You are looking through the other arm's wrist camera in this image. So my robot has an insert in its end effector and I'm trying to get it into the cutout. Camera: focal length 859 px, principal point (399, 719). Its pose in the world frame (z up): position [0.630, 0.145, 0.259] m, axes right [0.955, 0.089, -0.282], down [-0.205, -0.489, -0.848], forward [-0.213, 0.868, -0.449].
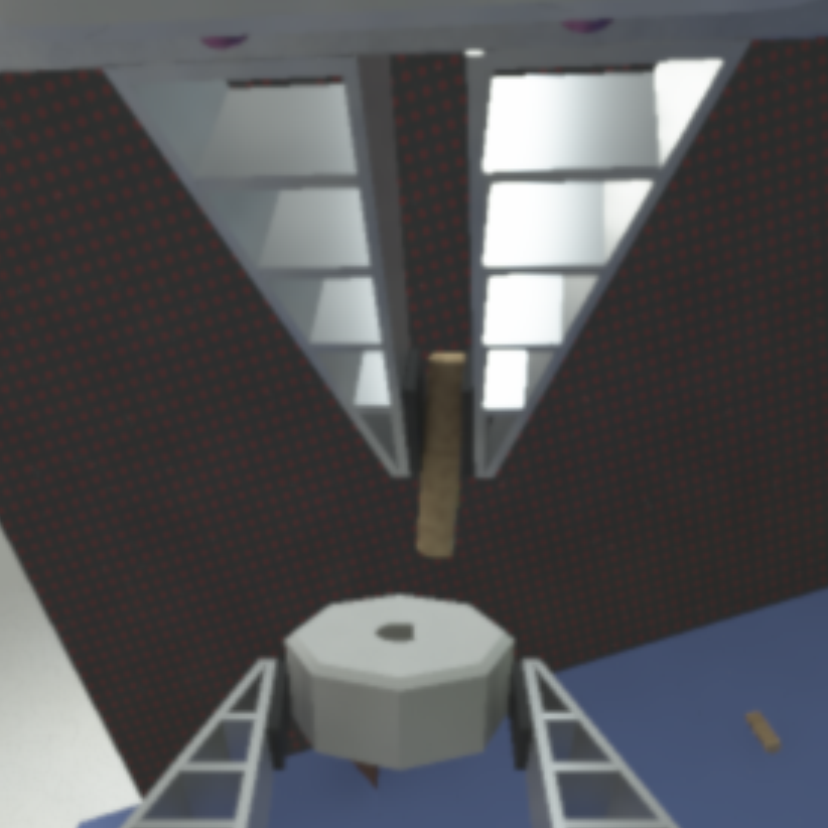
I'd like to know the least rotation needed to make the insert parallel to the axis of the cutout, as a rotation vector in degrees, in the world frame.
[0, -3, 0]
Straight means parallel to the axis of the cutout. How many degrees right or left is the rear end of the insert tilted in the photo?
3° right.
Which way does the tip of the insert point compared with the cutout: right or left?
Left
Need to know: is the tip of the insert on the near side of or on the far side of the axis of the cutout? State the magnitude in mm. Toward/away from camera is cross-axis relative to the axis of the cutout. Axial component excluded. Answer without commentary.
8.9 mm to the far side
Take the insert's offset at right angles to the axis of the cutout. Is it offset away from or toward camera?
Away
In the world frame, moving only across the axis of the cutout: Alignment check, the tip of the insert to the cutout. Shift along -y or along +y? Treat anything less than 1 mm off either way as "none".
-y
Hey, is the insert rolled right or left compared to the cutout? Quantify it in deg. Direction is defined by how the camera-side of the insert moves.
Unclear from this view: probably between 18° left and 14° right. I'd look again from closer, or from another side.
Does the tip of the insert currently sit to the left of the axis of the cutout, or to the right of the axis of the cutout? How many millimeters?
7.0 mm right
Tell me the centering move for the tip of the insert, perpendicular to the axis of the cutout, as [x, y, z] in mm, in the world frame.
[-6.1, -9.3, 2.0]
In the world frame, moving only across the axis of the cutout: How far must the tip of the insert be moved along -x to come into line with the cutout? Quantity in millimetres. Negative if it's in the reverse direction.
6.1
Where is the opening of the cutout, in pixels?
(399, 631)
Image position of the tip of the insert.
(439, 551)
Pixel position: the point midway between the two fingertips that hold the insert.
(444, 454)
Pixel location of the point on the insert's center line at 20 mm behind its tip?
(448, 438)
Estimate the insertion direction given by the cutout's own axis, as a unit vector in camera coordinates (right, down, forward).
[0.00, 0.88, 0.48]
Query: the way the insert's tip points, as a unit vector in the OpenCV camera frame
[-0.05, 0.87, 0.48]
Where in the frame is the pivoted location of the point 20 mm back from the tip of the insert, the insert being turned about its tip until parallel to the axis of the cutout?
(442, 438)
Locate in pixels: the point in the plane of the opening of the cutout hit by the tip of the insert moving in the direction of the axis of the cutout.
(438, 614)
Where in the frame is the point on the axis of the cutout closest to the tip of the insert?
(399, 567)
